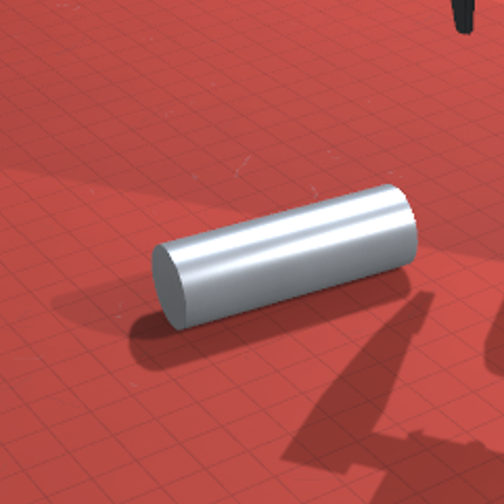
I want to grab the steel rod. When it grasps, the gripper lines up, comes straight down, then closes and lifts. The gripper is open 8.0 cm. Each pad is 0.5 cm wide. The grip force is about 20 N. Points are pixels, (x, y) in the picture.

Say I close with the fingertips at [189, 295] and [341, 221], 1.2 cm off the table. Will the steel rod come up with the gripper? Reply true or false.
false
